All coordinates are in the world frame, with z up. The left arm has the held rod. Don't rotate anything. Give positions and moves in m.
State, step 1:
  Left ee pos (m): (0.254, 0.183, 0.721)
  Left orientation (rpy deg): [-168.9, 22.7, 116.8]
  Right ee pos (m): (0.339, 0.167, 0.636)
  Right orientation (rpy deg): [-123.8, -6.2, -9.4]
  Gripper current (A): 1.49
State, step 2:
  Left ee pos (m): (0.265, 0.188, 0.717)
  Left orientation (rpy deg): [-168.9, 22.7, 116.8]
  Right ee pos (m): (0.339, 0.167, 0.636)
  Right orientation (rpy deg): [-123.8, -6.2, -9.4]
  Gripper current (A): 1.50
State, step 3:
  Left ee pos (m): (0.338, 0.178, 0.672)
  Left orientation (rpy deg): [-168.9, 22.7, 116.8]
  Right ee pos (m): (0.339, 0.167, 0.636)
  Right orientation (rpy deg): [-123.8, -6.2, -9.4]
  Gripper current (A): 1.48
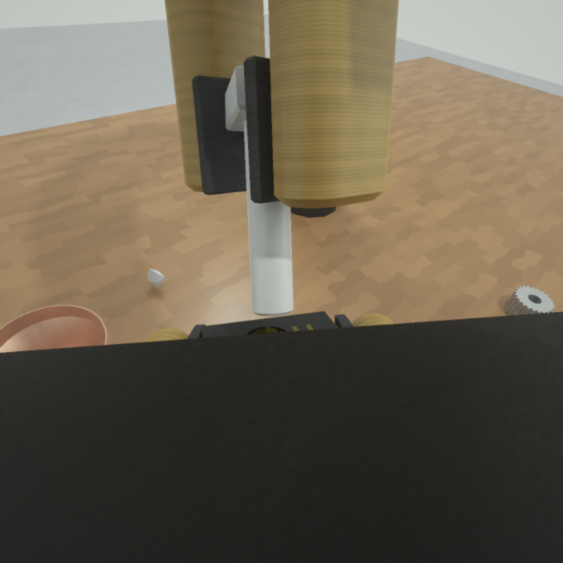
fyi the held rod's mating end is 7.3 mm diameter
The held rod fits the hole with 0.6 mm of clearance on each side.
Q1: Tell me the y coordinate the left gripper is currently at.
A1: 0.178
